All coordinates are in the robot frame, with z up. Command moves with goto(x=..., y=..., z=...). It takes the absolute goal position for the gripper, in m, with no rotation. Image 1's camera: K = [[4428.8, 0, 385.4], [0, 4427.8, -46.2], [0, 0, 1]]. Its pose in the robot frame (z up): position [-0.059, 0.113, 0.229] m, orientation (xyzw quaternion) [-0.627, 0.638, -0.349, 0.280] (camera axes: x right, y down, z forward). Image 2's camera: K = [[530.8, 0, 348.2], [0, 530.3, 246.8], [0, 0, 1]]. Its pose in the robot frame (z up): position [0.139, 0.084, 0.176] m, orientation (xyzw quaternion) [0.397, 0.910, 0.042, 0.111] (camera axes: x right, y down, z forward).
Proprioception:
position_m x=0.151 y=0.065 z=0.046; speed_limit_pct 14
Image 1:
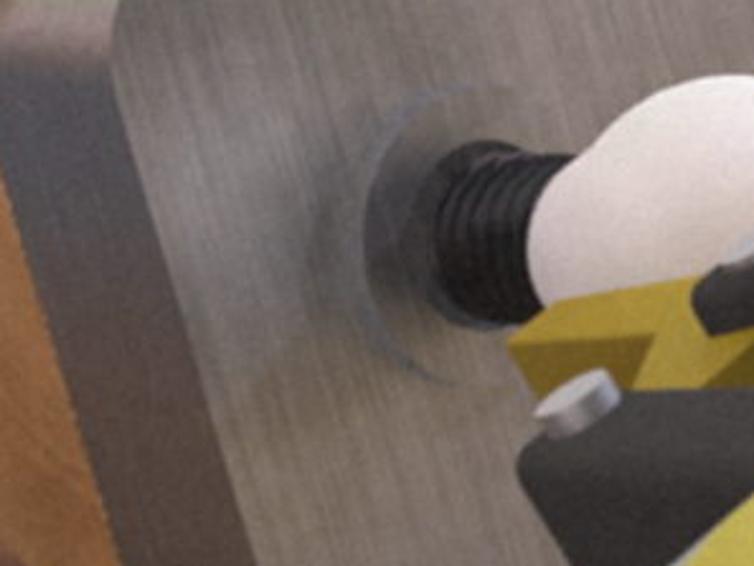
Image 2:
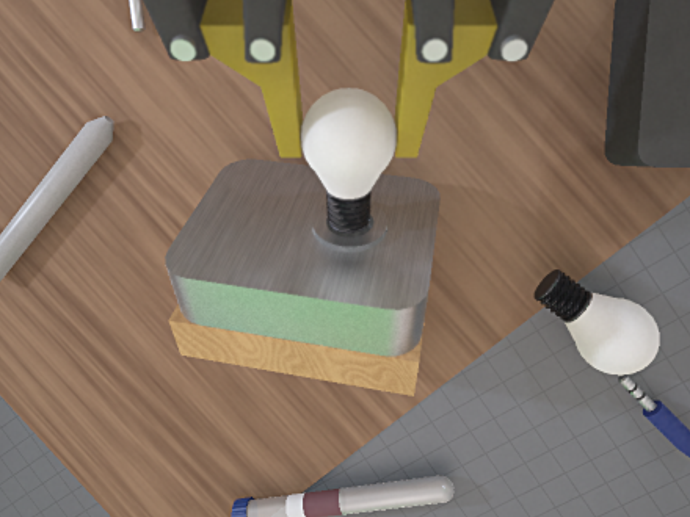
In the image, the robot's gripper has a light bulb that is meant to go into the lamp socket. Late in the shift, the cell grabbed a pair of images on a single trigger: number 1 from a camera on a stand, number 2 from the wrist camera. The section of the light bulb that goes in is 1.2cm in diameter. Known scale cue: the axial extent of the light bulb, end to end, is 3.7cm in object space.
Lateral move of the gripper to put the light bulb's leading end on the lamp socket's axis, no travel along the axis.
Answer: goto(x=0.151, y=0.065, z=0.046)
